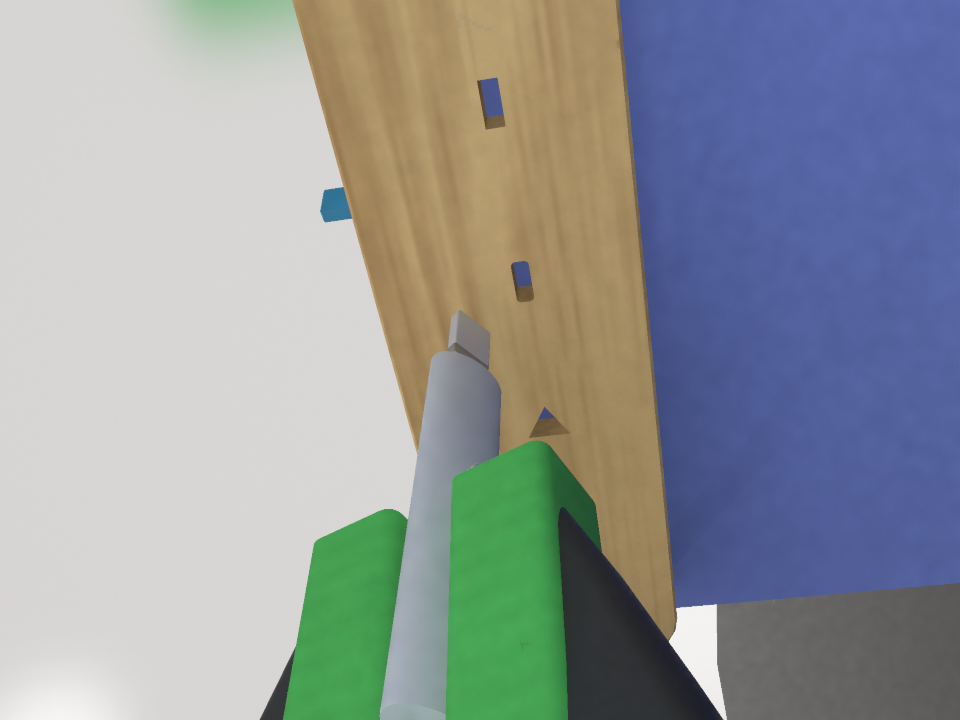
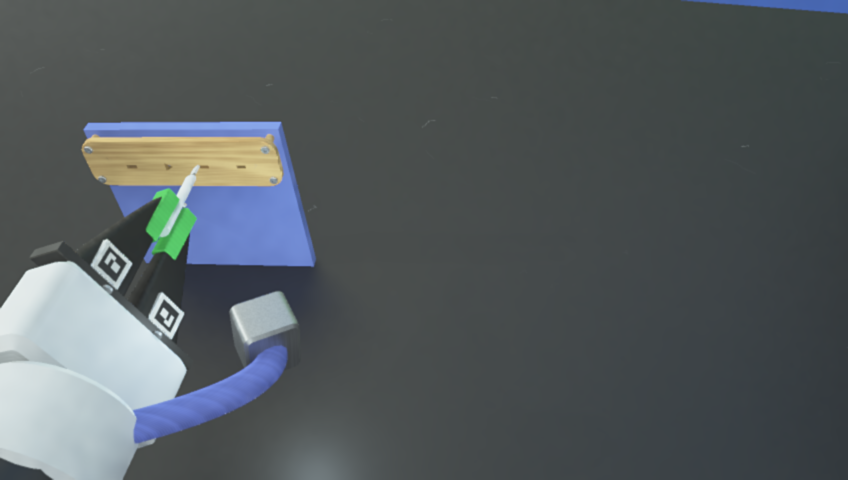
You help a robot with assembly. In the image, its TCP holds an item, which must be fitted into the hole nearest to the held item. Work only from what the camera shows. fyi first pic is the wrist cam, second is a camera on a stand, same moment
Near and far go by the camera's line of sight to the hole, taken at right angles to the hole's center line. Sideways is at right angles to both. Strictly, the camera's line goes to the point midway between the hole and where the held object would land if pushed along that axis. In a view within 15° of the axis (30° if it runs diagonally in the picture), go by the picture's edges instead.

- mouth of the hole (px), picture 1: (522, 281)
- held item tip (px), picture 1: (471, 324)
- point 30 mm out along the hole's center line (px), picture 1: (521, 439)
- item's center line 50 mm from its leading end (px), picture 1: (437, 699)
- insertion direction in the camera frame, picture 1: [0.04, -0.56, 0.83]
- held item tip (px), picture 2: (196, 167)
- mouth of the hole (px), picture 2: (204, 167)
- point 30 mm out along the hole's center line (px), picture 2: (187, 201)
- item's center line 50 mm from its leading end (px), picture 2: (165, 228)
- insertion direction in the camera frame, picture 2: [0.11, -0.69, 0.71]
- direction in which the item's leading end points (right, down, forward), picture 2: [0.11, -0.69, 0.71]
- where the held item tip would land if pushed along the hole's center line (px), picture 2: (201, 158)
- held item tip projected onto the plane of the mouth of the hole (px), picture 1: (474, 290)
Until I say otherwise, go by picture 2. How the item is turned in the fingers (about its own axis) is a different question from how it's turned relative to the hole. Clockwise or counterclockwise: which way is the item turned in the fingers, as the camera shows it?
counterclockwise
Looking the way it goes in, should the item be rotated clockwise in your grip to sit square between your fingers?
Yes
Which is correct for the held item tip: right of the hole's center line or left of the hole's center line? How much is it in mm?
left, 4 mm
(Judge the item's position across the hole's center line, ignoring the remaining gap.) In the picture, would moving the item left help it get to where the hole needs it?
No
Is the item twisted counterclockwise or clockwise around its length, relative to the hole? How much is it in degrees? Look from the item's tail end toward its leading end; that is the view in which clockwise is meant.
counterclockwise, 39°
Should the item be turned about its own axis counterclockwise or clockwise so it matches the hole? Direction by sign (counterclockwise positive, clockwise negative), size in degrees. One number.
-39
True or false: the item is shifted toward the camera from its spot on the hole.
True
